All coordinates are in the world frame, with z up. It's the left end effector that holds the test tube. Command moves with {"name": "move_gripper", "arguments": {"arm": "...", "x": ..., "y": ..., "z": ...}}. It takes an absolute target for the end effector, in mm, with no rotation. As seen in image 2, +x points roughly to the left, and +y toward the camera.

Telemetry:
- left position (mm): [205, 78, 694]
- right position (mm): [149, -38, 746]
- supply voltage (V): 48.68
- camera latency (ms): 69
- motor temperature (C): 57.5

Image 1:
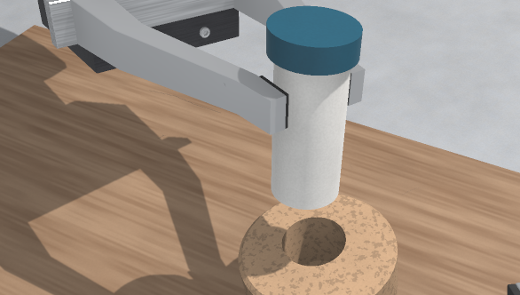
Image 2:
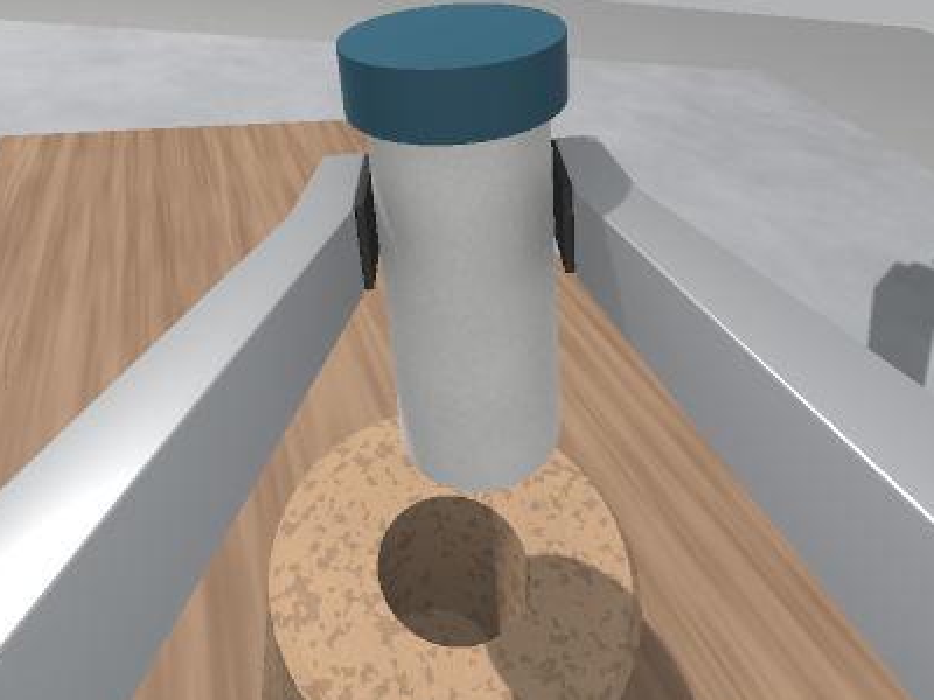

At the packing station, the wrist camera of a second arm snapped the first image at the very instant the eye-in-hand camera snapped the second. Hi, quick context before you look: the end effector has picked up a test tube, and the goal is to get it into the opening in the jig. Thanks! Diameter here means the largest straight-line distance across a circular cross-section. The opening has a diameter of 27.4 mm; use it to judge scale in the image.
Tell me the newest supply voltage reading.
48.68 V
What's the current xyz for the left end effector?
[205, 78, 694]
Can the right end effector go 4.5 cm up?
{"name": "move_gripper", "arguments": {"arm": "right", "x": 149, "y": -38, "z": 791}}
